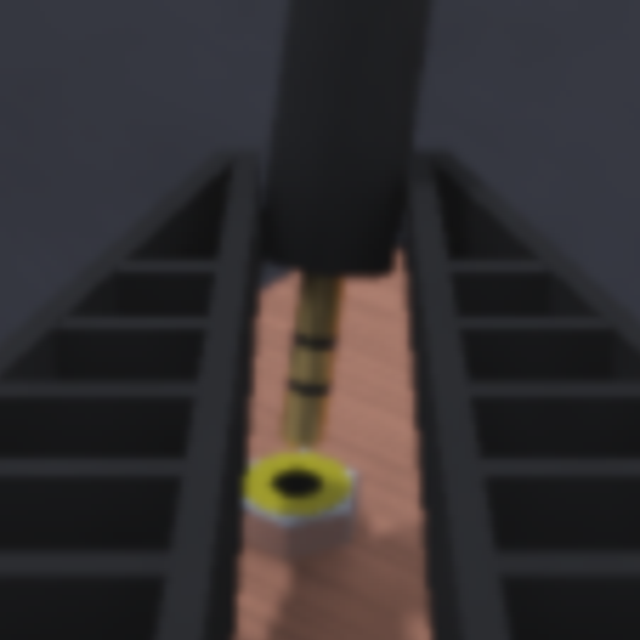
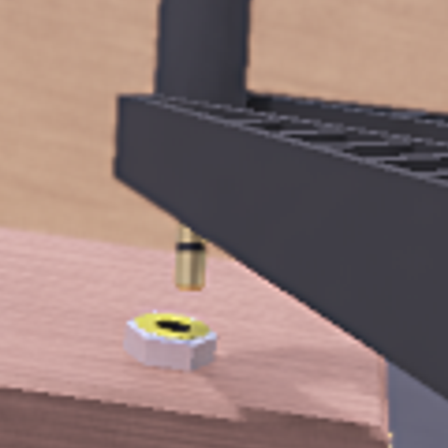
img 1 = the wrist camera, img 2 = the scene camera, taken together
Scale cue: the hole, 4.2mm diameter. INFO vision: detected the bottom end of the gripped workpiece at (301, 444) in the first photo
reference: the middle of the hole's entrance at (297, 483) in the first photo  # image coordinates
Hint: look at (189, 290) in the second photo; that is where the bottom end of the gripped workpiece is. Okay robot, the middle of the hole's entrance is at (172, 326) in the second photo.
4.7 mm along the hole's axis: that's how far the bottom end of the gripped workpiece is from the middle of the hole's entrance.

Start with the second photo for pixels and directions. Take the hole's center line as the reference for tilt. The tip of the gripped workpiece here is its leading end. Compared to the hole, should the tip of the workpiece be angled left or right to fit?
Left.
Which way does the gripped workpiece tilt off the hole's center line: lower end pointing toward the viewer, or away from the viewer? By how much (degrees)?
Toward, 19 deg
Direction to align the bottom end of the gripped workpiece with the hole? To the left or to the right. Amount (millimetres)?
Left, 1 mm
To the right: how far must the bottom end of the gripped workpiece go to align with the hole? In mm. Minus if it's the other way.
-1
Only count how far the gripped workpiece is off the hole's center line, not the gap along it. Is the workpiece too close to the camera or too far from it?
Too close
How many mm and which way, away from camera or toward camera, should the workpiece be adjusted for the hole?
1 mm away from the camera.
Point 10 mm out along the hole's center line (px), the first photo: (296, 373)
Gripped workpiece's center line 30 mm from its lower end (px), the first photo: (354, 49)
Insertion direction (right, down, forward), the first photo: [0.00, 0.89, 0.46]
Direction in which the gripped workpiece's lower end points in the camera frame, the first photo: [-0.13, 0.98, 0.16]
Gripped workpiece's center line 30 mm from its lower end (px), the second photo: (204, 18)
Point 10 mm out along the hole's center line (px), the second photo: (184, 240)
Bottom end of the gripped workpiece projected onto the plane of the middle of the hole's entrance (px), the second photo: (183, 330)
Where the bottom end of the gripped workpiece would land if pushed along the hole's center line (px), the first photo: (301, 495)
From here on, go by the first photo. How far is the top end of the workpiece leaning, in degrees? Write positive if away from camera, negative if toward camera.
+18°
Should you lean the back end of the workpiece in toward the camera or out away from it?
toward
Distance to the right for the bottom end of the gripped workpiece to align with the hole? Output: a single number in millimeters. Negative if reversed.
0
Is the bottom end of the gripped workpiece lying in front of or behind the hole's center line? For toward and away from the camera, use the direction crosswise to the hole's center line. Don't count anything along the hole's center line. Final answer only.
In front
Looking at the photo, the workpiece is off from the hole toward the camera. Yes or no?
Yes
